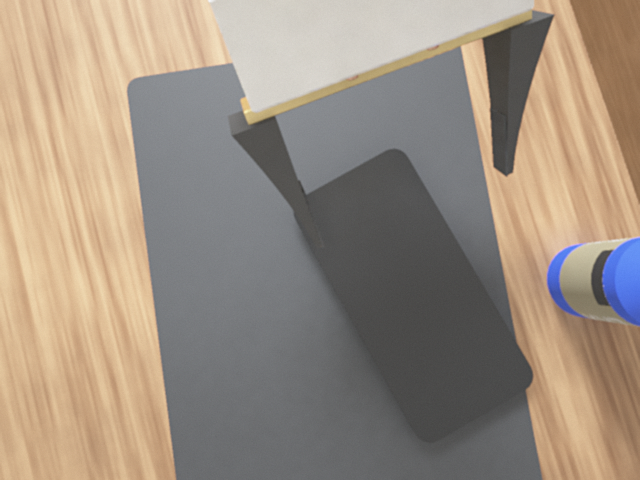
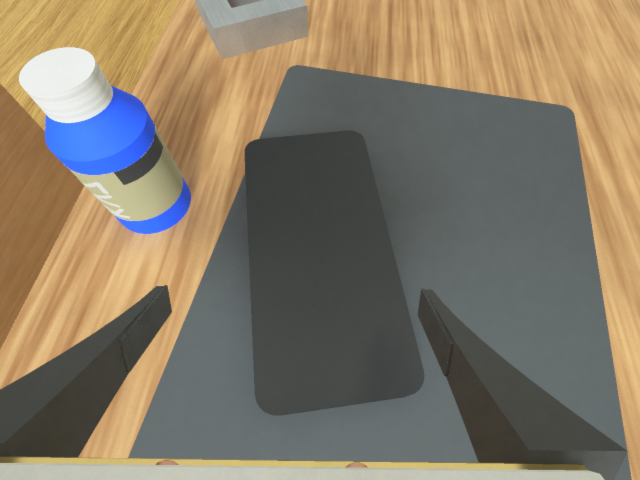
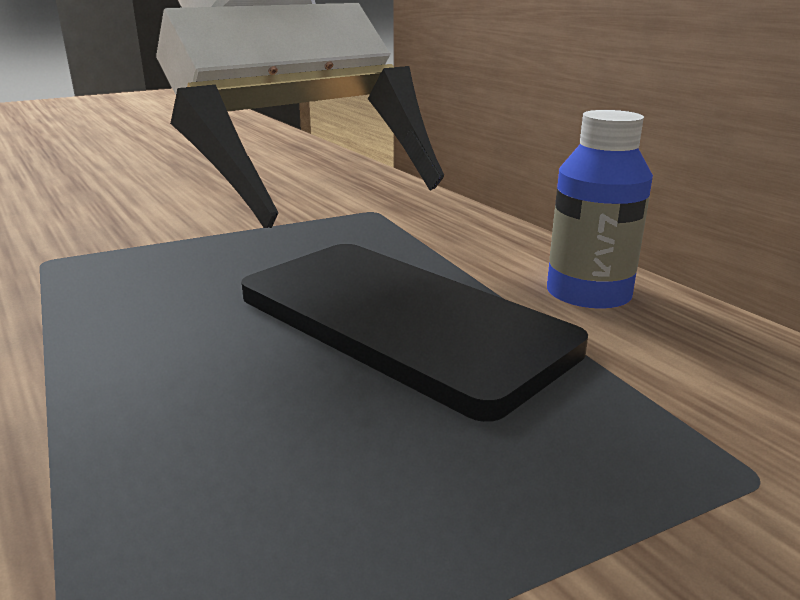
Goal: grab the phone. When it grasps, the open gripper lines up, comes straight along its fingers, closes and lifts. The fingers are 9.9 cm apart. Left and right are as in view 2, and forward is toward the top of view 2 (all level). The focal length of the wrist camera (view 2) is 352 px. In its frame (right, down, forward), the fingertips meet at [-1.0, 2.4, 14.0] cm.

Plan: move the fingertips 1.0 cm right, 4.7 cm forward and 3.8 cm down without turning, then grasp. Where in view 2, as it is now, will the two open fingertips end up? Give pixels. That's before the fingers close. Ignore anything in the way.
[230, 239] and [408, 242]

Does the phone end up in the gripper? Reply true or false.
true
